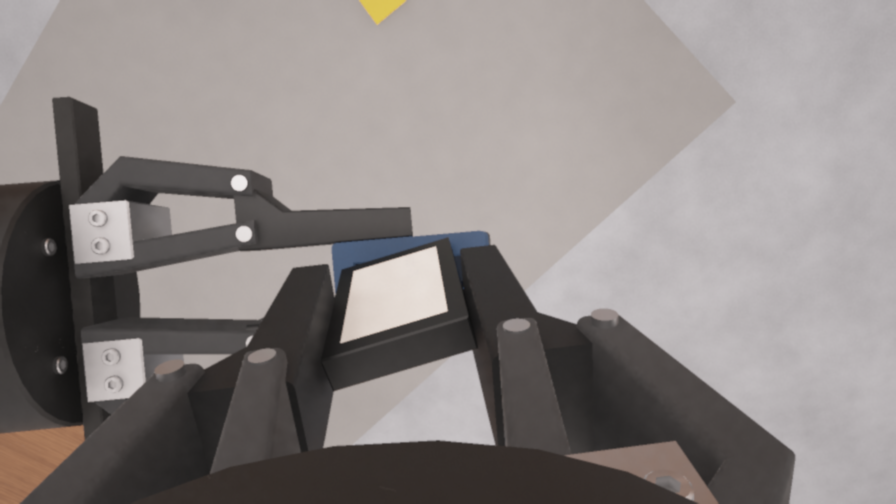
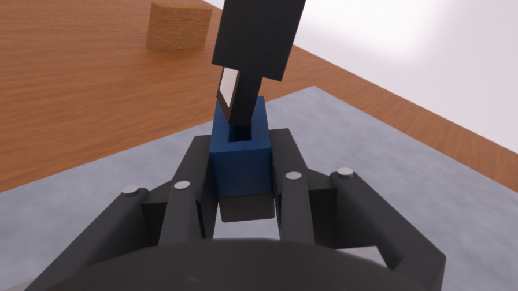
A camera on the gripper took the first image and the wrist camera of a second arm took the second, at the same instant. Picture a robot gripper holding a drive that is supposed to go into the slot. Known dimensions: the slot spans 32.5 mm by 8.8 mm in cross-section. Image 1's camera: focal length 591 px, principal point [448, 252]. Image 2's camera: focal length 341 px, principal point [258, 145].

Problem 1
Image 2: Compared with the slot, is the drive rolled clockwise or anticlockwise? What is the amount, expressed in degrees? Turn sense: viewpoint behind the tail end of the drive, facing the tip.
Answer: Anticlockwise, 11.0 degrees

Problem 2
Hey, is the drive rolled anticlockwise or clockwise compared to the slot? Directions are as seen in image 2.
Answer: Anticlockwise

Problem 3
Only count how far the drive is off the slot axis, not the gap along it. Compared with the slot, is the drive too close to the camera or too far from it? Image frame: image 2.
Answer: Too close
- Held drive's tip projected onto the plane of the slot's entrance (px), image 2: [232, 123]

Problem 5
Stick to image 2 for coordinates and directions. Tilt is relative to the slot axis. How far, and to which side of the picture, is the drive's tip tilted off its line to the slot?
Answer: 20.1° to the left
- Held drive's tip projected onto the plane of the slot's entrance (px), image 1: [402, 264]
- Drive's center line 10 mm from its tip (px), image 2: [236, 87]
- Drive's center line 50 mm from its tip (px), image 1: [399, 353]
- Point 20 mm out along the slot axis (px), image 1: [396, 279]

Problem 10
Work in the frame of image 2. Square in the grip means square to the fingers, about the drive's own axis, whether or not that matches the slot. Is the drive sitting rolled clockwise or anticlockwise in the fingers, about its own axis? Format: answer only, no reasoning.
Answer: Anticlockwise
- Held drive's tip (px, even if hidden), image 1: [399, 265]
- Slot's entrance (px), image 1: [409, 274]
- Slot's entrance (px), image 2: [240, 120]
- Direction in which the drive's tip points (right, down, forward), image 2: [-0.26, 0.89, 0.36]
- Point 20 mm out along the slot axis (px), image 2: [234, 74]
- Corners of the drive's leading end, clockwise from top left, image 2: [216, 98], [232, 101], [247, 127], [228, 124]
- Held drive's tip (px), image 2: [230, 111]

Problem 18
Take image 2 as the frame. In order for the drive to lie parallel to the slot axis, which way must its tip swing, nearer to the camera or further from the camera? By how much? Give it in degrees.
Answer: Further, 8.2 degrees

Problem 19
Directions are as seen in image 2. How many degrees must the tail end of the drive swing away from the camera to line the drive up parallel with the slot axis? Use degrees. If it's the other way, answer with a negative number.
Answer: -8.2
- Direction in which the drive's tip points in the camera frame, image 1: [-0.08, -0.34, 0.94]

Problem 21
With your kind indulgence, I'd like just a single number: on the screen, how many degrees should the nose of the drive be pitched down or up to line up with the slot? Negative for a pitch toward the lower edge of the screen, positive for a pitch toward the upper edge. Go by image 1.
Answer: -18.6°

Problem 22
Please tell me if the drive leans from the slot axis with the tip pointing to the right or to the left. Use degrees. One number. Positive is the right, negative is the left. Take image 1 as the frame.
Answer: -10.7
